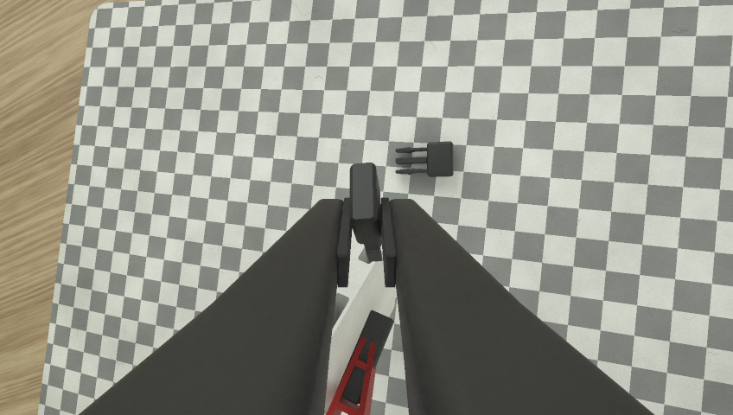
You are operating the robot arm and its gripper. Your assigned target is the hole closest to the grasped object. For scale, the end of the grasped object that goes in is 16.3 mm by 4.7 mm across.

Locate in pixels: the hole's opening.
x=373, y=245

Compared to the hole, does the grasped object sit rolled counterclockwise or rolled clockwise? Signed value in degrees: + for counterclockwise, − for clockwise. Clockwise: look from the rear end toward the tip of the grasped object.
+26

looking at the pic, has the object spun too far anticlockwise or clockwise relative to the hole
anticlockwise

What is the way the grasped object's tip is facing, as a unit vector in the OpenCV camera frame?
[0.12, 0.50, 0.86]

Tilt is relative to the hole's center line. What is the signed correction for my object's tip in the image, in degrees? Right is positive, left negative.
-7°

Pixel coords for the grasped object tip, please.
x=375, y=242

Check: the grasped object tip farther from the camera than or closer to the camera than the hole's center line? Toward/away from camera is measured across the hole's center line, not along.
Closer

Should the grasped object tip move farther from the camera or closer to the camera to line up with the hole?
Farther

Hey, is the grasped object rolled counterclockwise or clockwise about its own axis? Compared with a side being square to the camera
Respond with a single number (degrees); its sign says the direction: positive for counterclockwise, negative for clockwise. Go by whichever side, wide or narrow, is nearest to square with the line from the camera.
-11

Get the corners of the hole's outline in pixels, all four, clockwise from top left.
x=376, y=228, x=388, y=233, x=370, y=264, x=357, y=259

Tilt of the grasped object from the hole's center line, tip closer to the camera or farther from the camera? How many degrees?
13° farther

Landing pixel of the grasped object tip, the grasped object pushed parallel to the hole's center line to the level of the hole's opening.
x=374, y=269
